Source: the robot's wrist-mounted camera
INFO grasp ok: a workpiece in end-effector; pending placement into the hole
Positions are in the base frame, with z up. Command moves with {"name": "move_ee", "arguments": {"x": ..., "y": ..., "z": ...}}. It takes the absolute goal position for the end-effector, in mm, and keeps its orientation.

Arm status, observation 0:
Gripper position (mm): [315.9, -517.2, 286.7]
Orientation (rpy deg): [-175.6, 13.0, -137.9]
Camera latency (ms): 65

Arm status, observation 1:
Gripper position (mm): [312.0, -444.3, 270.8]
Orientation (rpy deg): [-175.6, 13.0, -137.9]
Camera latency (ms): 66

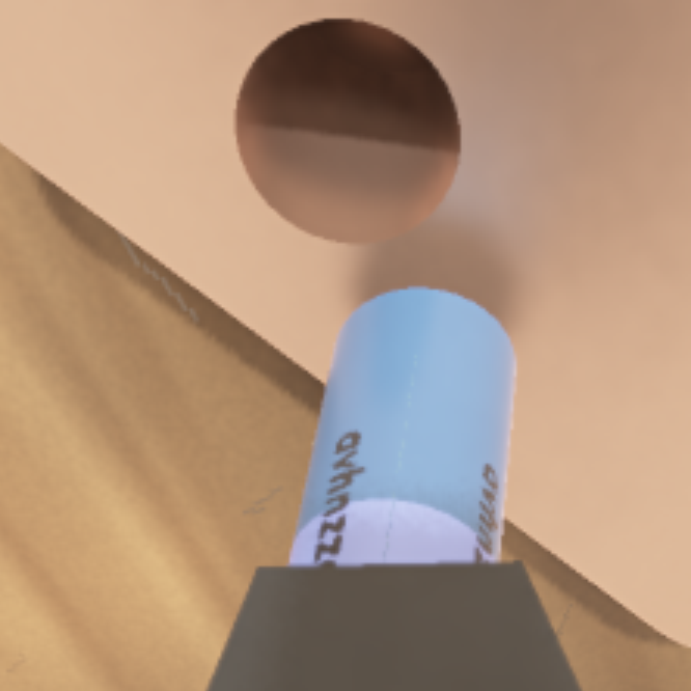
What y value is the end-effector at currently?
-444.3
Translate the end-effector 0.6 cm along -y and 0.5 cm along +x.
{"name": "move_ee", "arguments": {"x": 317.0, "y": -450.3, "z": 270.8}}
